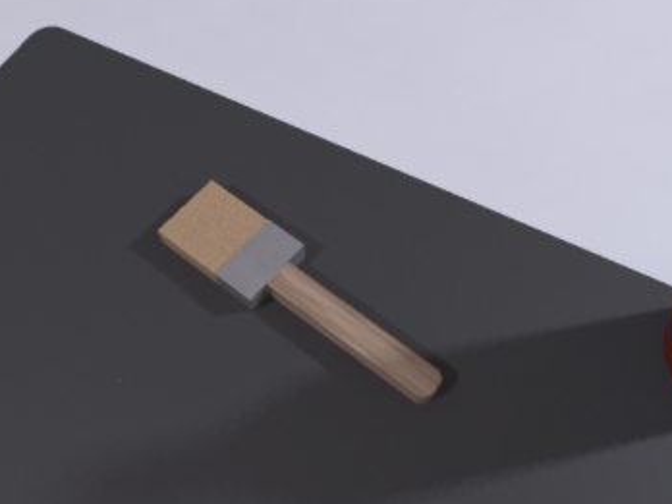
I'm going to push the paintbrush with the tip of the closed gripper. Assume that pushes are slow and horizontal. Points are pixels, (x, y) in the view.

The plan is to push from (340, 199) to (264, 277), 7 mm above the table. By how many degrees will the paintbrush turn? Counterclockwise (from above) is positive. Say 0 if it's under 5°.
13
